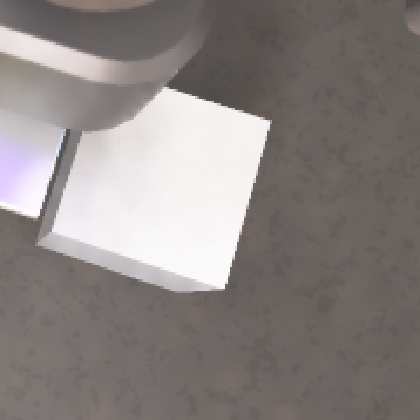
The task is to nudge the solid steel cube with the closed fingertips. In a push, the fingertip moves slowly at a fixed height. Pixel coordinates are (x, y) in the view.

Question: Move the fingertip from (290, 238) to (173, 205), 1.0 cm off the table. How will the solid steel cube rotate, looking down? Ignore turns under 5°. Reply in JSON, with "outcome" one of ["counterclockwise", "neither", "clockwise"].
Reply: {"outcome": "neither"}
